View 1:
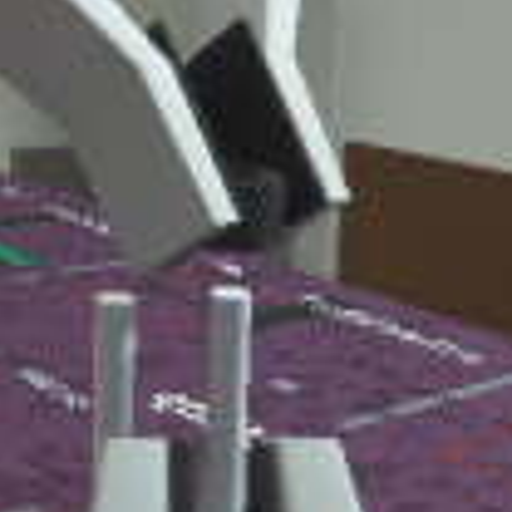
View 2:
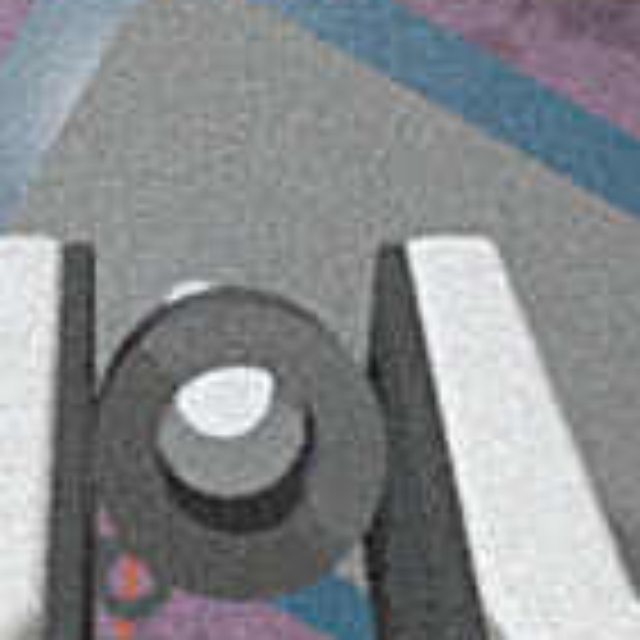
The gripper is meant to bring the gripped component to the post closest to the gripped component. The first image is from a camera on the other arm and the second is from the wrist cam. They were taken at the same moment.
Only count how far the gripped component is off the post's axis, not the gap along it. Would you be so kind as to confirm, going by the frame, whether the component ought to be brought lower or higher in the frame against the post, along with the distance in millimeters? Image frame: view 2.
Higher, 1 mm

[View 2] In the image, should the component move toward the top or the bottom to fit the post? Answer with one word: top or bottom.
top

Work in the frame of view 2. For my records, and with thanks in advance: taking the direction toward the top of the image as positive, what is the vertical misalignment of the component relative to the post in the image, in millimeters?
-1 mm
